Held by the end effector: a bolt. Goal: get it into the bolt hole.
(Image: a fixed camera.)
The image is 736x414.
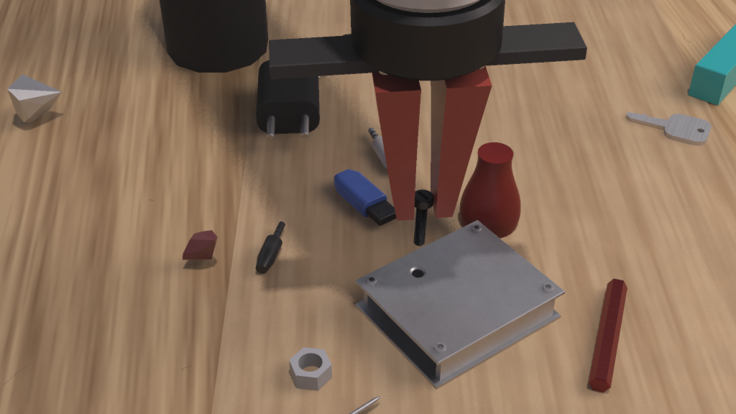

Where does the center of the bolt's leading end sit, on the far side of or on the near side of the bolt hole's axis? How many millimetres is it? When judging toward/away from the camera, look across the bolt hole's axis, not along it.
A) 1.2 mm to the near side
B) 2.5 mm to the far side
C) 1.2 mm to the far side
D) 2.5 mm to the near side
D

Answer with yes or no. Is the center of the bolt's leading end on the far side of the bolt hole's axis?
No

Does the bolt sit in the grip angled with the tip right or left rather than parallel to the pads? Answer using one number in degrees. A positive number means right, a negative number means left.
-3

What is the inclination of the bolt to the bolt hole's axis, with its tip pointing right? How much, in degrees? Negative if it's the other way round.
-2

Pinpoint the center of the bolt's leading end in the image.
x=419, y=242

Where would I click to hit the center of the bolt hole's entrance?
x=417, y=272

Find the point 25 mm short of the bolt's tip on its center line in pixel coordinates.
x=422, y=197

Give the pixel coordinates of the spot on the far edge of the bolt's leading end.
x=419, y=239

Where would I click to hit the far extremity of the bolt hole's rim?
x=418, y=267

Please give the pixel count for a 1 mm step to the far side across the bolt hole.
1.5

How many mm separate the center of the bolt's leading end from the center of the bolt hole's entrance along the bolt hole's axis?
20.4 mm

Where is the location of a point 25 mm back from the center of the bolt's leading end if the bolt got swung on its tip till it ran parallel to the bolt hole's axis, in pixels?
x=420, y=199

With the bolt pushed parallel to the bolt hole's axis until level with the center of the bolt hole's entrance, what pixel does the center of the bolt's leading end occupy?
x=417, y=276
